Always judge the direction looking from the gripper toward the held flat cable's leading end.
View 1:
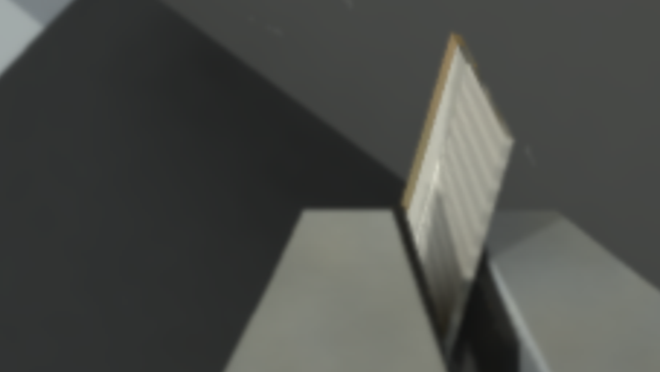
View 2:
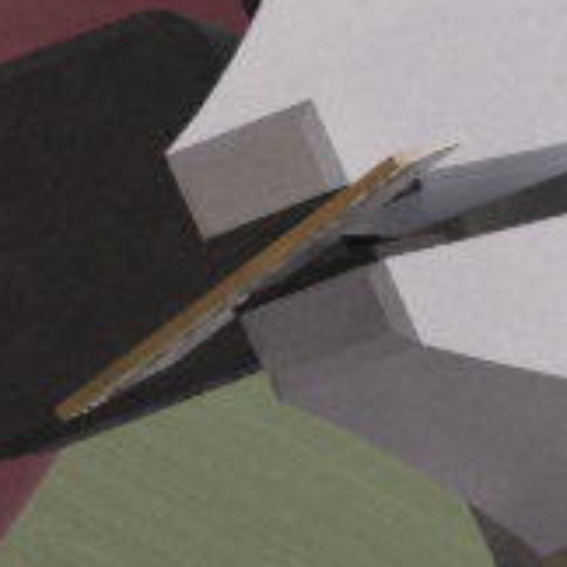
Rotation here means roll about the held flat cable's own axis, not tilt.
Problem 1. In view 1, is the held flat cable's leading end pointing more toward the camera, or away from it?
Away
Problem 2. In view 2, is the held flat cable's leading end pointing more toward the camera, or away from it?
Toward
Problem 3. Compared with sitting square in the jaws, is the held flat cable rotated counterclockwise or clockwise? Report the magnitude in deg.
16° clockwise
